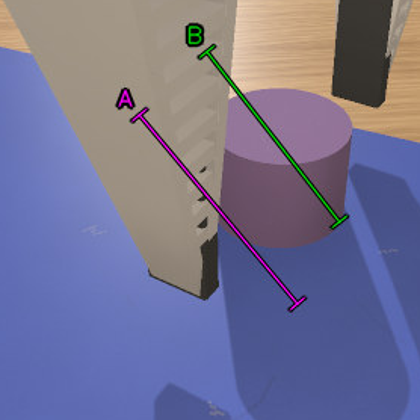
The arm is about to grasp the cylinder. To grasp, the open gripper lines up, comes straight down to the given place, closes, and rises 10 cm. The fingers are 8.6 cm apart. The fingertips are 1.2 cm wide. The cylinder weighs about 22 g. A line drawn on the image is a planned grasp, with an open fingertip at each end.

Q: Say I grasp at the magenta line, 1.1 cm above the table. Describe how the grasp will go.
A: A finger catches its edge, and pushes it aside.
